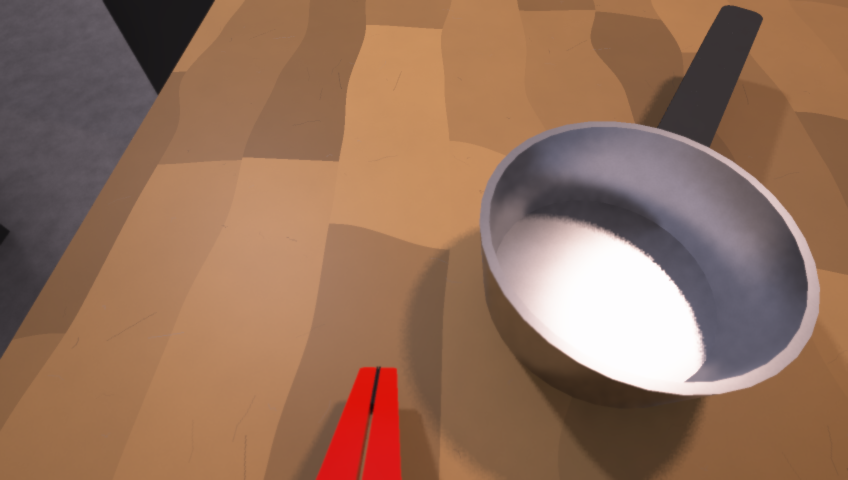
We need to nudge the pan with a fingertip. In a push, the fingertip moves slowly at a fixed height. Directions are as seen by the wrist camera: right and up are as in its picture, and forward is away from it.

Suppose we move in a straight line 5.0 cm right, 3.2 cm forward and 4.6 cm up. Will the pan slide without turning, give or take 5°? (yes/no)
no
